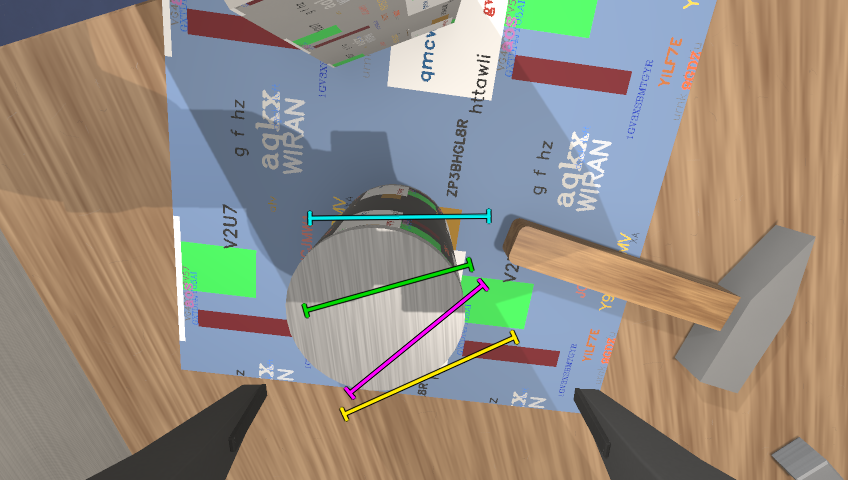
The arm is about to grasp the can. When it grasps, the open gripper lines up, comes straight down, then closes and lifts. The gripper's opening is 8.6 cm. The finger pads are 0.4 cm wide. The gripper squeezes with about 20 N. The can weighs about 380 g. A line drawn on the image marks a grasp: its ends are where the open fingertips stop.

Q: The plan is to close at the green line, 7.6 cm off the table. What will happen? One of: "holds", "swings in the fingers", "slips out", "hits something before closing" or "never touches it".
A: holds

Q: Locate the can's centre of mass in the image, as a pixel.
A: (387, 267)
